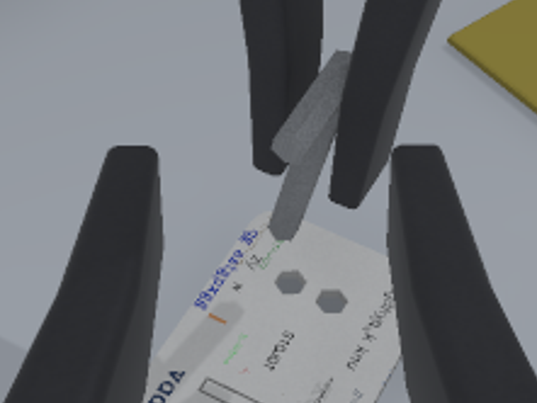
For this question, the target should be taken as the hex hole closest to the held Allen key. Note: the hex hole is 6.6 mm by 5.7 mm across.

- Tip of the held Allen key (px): (282, 229)
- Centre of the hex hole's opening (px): (290, 282)
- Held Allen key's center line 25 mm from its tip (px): (307, 161)
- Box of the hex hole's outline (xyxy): [275, 270, 305, 293]
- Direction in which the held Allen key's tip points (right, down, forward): [-0.19, 0.53, 0.82]
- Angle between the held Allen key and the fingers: 12°
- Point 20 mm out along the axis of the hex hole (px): (295, 220)
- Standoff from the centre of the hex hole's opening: 15.8 mm
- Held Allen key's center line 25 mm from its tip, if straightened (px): (288, 143)
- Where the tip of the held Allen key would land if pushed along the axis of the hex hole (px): (279, 277)
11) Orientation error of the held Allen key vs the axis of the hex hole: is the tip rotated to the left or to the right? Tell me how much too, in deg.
9° left
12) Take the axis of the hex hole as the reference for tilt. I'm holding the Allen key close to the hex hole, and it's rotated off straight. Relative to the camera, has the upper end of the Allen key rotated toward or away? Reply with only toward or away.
toward
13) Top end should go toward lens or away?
away
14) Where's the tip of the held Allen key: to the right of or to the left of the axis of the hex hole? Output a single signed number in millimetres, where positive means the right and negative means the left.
-2.3
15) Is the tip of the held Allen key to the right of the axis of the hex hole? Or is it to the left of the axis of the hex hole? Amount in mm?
2.3 mm left
